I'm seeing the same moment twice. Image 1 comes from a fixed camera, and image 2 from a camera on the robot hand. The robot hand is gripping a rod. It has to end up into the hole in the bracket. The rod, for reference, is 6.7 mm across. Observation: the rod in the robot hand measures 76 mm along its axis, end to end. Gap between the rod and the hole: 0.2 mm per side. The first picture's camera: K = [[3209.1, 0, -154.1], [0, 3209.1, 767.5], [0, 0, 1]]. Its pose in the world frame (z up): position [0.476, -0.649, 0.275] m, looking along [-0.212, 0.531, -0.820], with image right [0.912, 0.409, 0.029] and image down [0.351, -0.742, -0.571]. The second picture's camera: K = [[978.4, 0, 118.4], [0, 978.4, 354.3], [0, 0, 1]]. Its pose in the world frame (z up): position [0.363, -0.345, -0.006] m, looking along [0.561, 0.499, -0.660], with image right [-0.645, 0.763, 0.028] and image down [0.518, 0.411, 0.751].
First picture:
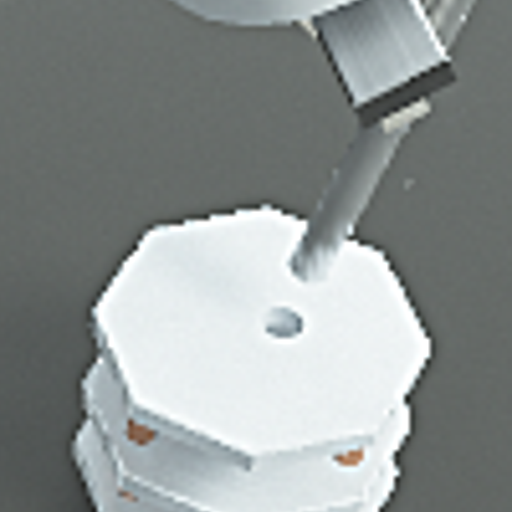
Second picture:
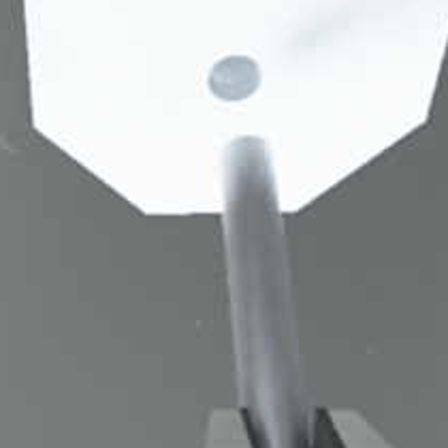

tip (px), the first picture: (306,271)
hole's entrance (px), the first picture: (282,322)
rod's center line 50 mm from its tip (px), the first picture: (434,28)
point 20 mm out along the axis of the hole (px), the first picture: (300,236)
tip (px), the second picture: (244,149)
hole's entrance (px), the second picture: (234,78)
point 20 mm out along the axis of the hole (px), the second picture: (253,180)
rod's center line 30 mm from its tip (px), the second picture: (269,377)
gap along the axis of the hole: 11 mm
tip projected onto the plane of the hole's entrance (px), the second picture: (234,95)
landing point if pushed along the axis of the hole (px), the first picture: (296,319)
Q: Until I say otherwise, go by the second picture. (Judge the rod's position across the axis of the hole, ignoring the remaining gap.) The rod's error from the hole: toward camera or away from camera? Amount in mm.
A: Away from camera, 2 mm.
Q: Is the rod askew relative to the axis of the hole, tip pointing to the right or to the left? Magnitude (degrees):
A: right, 3°
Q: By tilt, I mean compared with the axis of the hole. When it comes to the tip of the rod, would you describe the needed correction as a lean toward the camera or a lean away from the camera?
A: Away
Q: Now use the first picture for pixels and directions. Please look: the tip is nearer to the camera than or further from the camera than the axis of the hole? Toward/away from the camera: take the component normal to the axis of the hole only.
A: further
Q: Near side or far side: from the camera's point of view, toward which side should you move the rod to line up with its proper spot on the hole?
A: Near side
